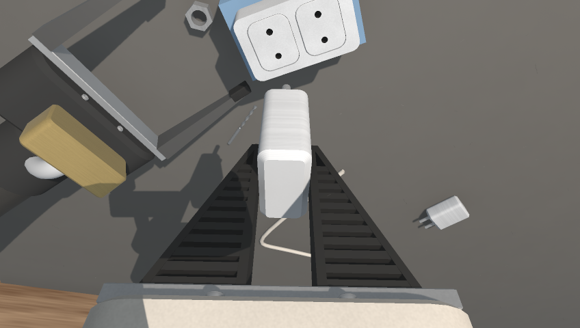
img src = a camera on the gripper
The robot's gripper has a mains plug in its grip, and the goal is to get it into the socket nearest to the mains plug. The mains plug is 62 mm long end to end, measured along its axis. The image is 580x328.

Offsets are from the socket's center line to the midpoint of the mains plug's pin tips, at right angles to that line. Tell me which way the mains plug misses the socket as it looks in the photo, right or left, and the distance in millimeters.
Right, 4.1 millimeters
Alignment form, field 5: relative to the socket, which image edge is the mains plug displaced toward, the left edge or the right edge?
Right edge
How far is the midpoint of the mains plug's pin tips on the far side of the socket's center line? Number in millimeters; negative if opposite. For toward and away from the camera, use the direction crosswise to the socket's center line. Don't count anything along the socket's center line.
-4.8
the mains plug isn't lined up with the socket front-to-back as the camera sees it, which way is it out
forward, toward the camera
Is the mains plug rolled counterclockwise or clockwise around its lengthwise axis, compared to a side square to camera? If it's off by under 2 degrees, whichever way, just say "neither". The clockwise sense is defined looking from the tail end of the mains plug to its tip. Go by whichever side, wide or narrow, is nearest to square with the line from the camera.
neither
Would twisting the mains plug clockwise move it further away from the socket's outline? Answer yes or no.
Yes
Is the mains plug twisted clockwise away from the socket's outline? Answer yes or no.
Yes
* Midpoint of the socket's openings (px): (274, 44)
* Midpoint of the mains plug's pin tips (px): (285, 103)
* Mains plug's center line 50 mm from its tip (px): (284, 170)
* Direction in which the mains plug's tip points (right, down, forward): [0.00, -0.69, 0.73]
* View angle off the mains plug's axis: 33 degrees
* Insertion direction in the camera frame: [-0.06, -0.67, 0.74]
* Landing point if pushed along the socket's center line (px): (279, 37)
